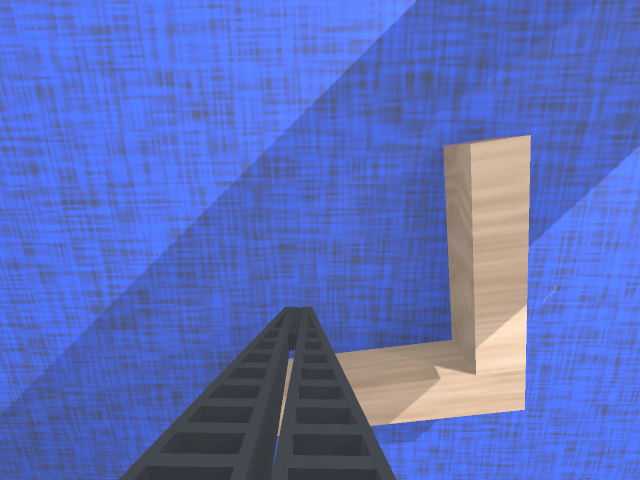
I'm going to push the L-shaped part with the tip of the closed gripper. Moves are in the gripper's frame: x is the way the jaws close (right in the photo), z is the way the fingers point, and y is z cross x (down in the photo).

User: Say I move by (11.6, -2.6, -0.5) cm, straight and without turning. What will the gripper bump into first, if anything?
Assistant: The L-shaped part
